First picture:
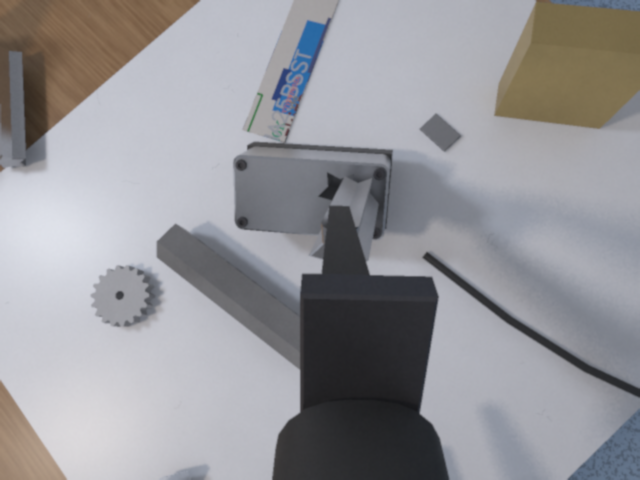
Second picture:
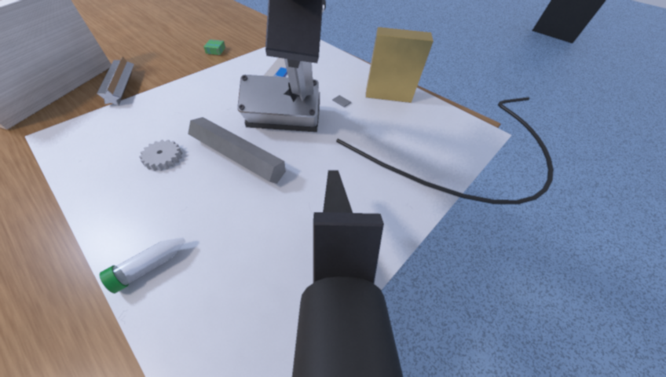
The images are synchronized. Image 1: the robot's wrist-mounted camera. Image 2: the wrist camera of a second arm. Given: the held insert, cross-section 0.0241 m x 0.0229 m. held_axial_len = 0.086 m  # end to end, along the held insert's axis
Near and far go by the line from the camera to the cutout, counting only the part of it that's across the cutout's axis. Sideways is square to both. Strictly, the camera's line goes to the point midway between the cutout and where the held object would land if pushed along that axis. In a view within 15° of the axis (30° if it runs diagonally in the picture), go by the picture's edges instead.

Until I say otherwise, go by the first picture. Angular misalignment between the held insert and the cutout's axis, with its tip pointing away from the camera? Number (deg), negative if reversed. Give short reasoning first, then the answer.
If it were straight, the held insert would be seen about 15° from end-on
It's seen about 15° from end-on
Its rear end leans 15 - 15 = 0°
Answer: 0
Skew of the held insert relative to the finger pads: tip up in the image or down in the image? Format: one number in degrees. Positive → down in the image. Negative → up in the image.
9
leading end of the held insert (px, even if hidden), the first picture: (357, 195)
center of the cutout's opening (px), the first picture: (339, 191)
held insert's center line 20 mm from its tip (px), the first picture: (354, 204)
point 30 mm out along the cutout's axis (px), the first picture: (332, 205)
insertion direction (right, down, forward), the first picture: [0.15, -0.33, 0.93]
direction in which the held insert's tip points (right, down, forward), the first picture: [0.15, -0.33, 0.93]
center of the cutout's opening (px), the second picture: (294, 91)
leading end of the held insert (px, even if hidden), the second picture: (303, 90)
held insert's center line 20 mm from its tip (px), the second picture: (301, 81)
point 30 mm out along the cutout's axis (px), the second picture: (291, 77)
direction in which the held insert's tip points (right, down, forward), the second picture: [-0.01, 0.09, 1.00]
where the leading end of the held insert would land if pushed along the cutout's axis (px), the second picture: (303, 92)
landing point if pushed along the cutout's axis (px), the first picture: (358, 193)
